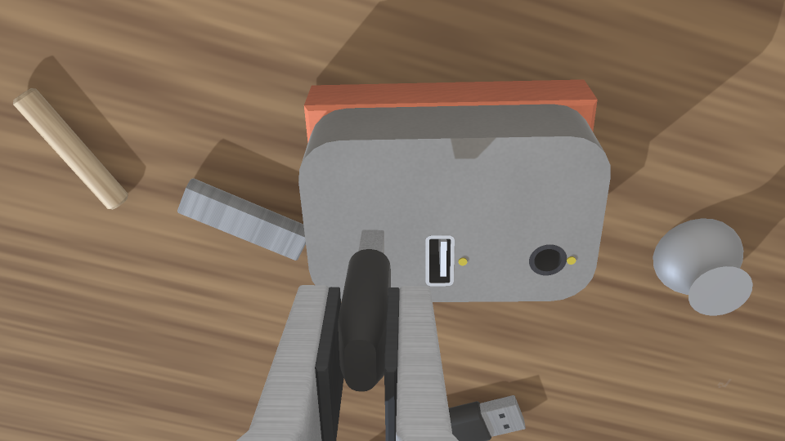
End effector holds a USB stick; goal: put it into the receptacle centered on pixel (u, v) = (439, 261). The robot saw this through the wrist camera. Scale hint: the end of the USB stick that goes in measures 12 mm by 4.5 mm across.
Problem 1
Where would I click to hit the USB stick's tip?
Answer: [373, 256]

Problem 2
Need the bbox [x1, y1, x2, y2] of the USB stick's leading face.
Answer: [361, 229, 384, 282]

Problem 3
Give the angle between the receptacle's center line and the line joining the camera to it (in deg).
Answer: 35 degrees

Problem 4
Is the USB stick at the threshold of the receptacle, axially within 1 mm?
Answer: No

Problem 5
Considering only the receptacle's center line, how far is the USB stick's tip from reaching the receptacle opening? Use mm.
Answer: 14 mm

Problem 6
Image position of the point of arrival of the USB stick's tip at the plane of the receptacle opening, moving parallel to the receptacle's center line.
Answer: [376, 220]

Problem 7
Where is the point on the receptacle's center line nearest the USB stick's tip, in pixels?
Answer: [442, 299]

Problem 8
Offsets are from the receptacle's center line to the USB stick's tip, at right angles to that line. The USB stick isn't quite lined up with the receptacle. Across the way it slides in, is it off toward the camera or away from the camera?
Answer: toward

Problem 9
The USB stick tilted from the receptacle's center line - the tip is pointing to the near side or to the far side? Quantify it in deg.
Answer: Far side, 8 degrees

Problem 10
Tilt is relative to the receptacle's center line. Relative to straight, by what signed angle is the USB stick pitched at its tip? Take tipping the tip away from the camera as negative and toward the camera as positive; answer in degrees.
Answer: -8°

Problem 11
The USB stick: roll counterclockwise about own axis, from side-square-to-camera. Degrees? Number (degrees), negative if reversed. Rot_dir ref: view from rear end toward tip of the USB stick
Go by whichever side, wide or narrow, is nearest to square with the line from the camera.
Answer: +7
